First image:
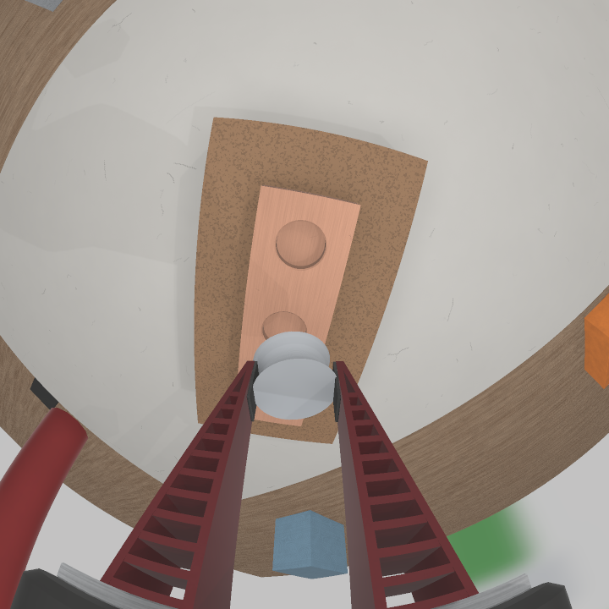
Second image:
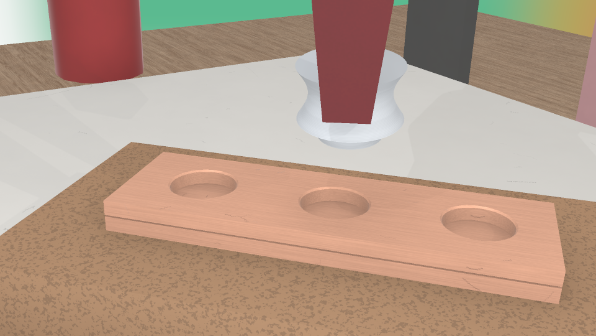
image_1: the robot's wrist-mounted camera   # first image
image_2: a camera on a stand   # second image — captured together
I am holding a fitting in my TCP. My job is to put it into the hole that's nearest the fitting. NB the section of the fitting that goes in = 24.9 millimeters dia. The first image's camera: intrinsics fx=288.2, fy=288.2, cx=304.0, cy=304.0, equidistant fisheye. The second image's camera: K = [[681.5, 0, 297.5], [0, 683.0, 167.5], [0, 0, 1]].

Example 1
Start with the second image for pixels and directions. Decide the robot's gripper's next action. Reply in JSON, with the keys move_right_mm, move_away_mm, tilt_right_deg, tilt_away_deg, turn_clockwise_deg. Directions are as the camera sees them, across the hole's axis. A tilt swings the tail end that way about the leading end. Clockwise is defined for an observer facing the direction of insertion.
{"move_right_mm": -4.2, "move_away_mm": 5.3, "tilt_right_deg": 2, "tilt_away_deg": 7, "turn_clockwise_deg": 0}
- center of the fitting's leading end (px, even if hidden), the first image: (290, 355)
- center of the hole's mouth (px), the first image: (284, 332)
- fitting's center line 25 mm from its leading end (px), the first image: (295, 389)
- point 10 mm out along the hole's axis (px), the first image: (283, 340)
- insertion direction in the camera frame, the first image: [0.00, -0.43, 0.90]
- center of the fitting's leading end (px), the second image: (349, 133)
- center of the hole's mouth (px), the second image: (334, 201)
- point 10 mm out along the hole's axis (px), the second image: (335, 178)
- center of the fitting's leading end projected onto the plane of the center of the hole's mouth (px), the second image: (345, 208)
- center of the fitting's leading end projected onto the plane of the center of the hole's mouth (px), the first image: (292, 326)
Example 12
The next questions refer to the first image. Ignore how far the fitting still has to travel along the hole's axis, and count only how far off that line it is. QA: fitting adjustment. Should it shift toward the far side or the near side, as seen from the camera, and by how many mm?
Far side, 4.7 mm
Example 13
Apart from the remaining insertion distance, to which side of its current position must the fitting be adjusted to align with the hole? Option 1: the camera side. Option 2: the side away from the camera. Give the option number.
2
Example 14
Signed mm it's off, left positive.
-4.8 mm
